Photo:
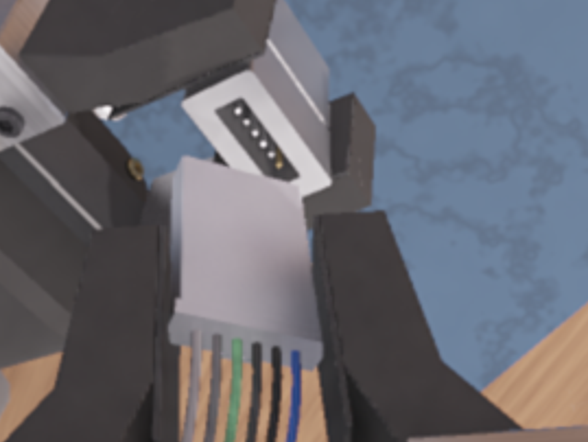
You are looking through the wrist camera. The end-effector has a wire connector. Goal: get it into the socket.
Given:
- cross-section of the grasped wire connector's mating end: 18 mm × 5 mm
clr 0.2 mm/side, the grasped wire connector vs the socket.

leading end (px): [236, 182]
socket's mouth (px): [258, 144]
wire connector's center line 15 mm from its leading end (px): [241, 256]
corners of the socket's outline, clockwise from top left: [212, 110], [242, 96], [302, 177], [273, 189]
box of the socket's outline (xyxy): [212, 96, 302, 189]
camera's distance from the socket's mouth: 13.8 cm
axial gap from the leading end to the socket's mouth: 12.6 mm
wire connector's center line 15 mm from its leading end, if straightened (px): [228, 257]
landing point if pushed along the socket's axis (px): [242, 128]
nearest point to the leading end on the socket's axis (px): [254, 198]
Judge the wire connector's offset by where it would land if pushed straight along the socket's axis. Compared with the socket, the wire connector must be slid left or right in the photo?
Right
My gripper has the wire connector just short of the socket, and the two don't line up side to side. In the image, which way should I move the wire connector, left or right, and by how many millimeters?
Right, 2.8 mm
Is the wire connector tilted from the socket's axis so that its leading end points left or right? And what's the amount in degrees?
left, 6°
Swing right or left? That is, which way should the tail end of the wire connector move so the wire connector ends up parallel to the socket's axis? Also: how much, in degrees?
left, 6°
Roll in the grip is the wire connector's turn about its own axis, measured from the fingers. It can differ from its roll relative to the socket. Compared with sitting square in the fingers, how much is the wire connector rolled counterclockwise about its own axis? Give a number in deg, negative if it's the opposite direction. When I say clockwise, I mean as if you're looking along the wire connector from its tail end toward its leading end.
-23
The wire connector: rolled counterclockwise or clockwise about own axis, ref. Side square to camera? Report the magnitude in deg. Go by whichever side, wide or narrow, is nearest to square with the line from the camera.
clockwise, 23°
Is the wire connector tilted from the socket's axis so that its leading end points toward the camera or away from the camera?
away
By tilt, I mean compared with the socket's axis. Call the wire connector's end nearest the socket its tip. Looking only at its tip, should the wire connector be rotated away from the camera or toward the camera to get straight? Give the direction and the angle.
Toward the camera, 2°
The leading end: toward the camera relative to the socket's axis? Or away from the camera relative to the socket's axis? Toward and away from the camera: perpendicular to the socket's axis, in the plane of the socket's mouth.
toward
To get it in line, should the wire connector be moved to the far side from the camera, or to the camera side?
To the far side from the camera, 2.9 mm.
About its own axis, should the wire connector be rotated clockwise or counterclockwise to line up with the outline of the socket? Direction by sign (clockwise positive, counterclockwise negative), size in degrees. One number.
+37
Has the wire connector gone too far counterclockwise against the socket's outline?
Yes
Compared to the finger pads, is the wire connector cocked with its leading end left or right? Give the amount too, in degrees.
0°
